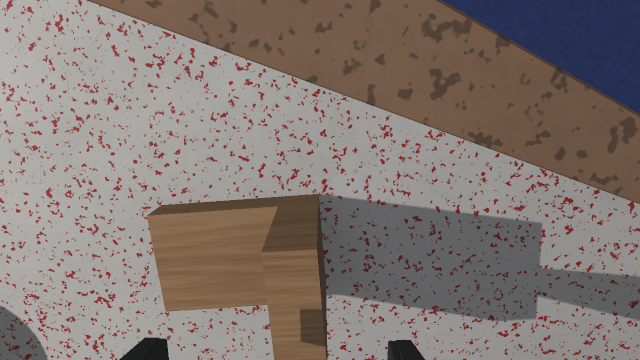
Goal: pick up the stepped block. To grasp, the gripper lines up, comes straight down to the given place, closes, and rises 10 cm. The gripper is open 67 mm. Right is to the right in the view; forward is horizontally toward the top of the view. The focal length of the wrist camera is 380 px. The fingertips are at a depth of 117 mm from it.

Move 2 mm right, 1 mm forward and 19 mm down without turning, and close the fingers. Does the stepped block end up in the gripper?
No

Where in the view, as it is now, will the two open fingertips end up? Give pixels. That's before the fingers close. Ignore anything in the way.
(194, 317) and (383, 319)

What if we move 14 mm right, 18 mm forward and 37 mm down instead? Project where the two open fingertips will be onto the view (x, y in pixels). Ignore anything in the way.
(237, 252) and (408, 253)

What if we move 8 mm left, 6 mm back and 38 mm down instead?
(187, 305) and (351, 306)

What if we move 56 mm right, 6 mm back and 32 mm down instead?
(344, 313) and (516, 315)

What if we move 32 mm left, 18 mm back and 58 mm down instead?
(153, 303) and (296, 305)

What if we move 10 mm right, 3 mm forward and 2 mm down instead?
(203, 344) and (418, 346)
